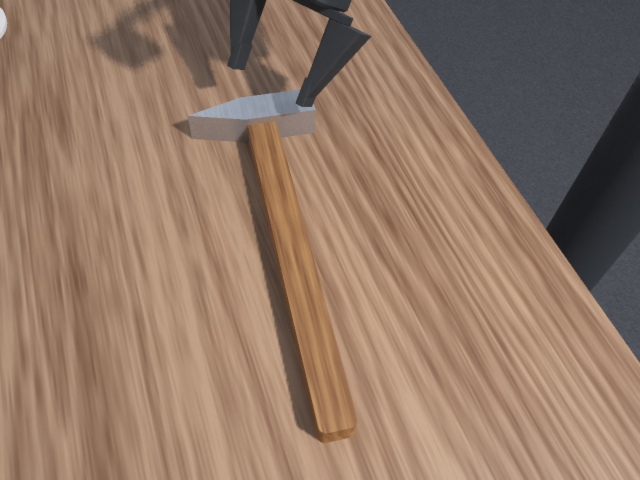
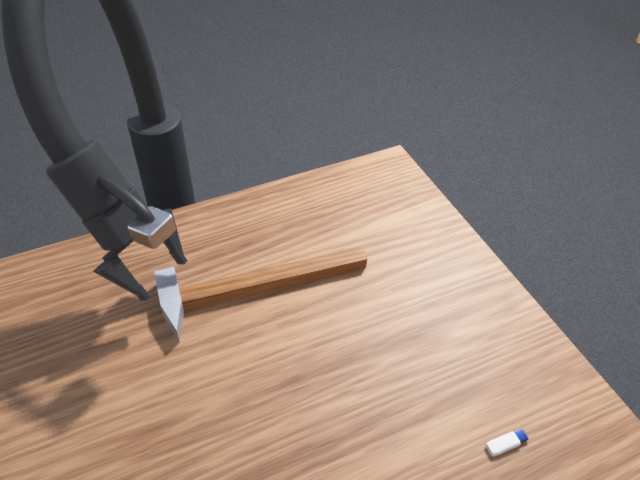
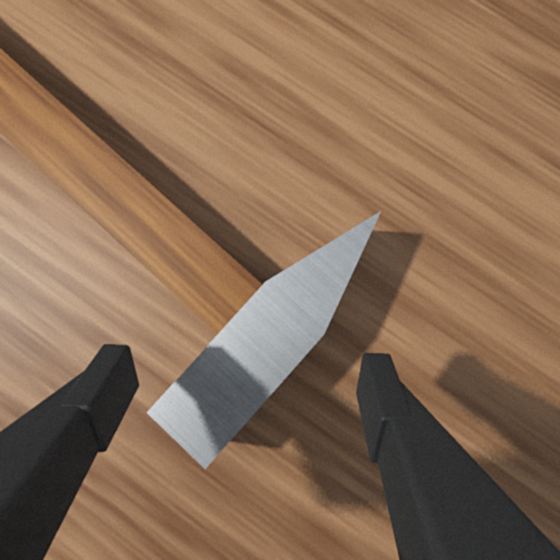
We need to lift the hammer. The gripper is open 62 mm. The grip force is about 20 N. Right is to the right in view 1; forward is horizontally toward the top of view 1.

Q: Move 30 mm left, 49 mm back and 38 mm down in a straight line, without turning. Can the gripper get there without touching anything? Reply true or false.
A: false
